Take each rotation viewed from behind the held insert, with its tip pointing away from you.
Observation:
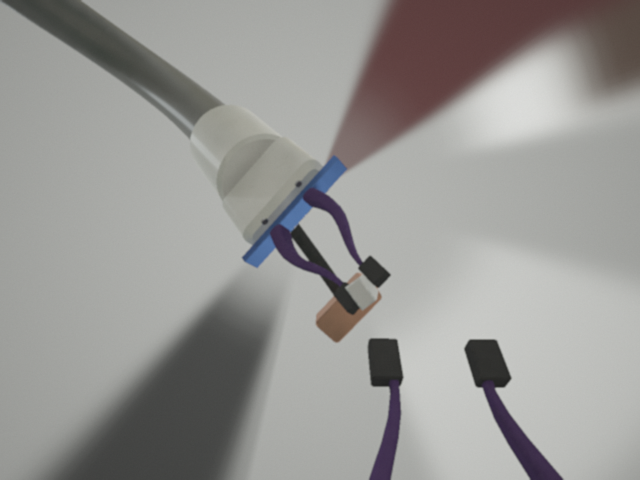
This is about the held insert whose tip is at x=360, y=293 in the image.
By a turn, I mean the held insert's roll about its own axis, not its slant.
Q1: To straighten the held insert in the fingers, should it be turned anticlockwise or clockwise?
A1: clockwise

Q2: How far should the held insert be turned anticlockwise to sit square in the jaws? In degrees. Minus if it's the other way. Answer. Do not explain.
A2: -10
